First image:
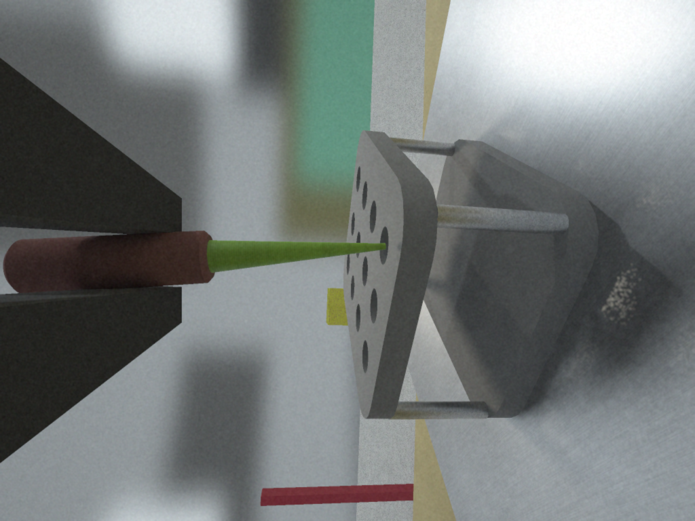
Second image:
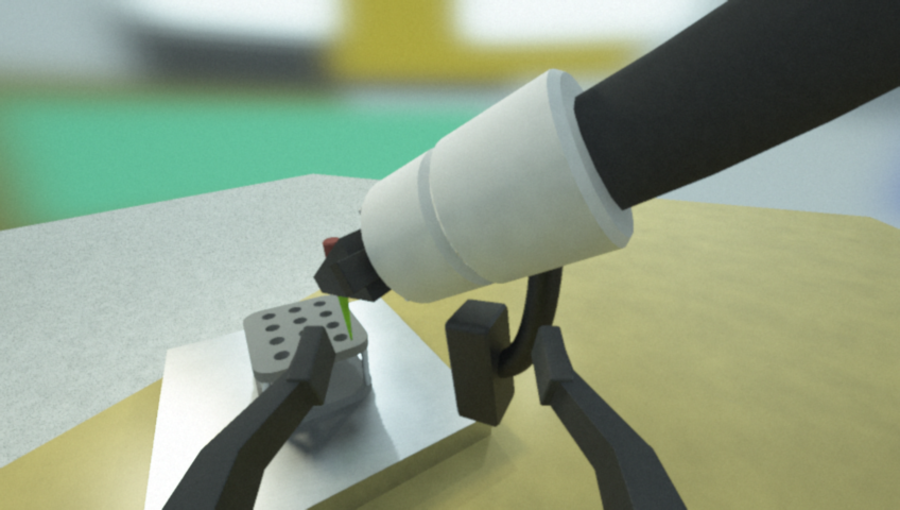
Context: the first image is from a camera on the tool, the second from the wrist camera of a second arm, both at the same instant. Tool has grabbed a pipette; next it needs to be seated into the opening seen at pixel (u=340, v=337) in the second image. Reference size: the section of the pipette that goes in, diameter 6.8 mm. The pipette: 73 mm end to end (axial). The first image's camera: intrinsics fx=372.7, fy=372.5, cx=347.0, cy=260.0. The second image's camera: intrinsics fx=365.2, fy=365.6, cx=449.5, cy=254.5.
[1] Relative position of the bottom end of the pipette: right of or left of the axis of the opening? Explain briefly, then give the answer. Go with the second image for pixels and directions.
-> Leading end at [351, 339], opening at [340, 337]
Gap along the axis ≈ 2.2 mm
Pushed straight in, it lands at [352, 342]
Its miss has a component of 10.8 px right
Scale that way ≈ 1.55 px/mm
Offset = 10.8 / 1.55 = 7.0 mm
So: Right
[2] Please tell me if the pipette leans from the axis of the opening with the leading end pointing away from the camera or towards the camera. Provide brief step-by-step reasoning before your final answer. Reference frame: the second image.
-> Leading end at [351, 339]
50 mm back along its center line: [338, 274]
If it were straight, that would be at [344, 270]
The difference has a component of 2.6 px towards the camera
At about 0.64 px/mm, that's 2.6 / 0.64 = 4.1 mm
Its rear end leans asin(4.1 / 50) = 5° that way, so its leading end points away from the camera
So: Away
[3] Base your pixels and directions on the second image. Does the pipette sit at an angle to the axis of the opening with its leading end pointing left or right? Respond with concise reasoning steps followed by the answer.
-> Leading end at [351, 339]
50 mm back along its center line: [338, 274]
If it were straight, that would be at [344, 270]
The difference has a component of 6.3 px left
At about 1.71 px/mm, that's 6.3 / 1.71 = 3.7 mm
Its rear end leans asin(3.7 / 50) = 4° that way, so its leading end points right
So: Right
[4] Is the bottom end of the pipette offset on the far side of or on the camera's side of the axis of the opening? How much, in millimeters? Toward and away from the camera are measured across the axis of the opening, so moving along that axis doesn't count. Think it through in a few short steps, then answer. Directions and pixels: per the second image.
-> The second image: leading end at [351, 339], opening at [340, 337]
The first image: leading end at [385, 246], opening at [383, 245]
Let g be the gap along the axis, d the offset away from the second image's camera, and s the offset to the right in the second image
s ≈ 7.0 mm
In the second image it looks -2.7 mm out along the axis: 0.84 g + 0.54 d - 0.01 s = -2.7
In the first image it looks 0.2 mm across the axis (down is positive): -0.65 d - 0.76 s = 0.2
Solving: g = 2.3 mm, d = -8.5 mm
So: Camera's side, 8.5 mm
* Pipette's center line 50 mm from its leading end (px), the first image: [145, 260]
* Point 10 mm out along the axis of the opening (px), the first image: [344, 243]
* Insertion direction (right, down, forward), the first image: [0.99, 0.05, 0.13]
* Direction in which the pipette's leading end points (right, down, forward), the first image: [0.99, -0.06, 0.14]
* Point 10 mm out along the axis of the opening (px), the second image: [339, 324]
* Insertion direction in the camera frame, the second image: [-0.01, 0.93, 0.36]
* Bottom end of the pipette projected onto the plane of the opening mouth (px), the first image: [394, 246]
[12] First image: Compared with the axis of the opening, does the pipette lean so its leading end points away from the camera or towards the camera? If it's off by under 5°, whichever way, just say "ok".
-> ok
